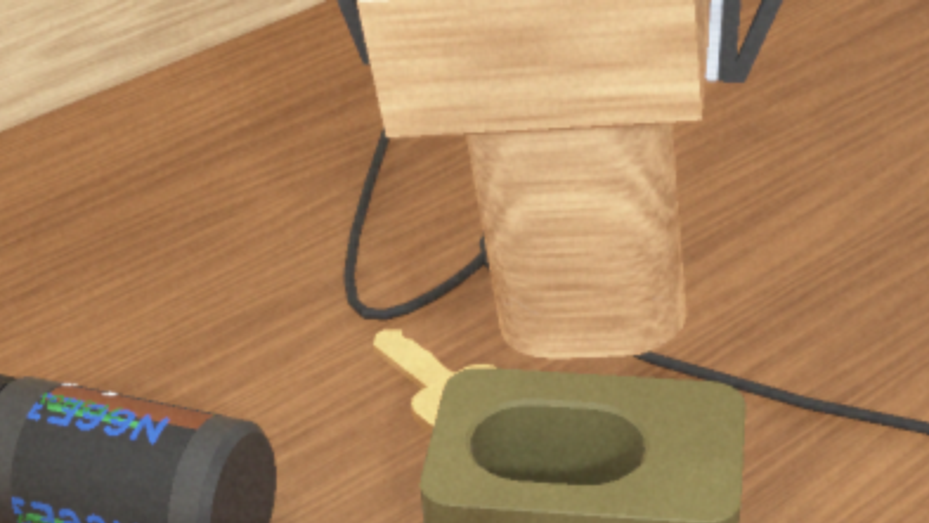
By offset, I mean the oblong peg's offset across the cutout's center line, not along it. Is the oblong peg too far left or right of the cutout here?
right
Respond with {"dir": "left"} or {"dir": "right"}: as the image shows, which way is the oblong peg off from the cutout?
{"dir": "right"}
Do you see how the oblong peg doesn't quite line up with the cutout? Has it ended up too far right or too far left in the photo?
It's ended up too far right.
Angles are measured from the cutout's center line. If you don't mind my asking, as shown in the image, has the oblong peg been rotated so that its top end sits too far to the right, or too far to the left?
Its top end sits 7° too far to the left.
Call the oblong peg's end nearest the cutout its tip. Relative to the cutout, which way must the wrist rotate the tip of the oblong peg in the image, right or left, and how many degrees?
Left, 7 degrees
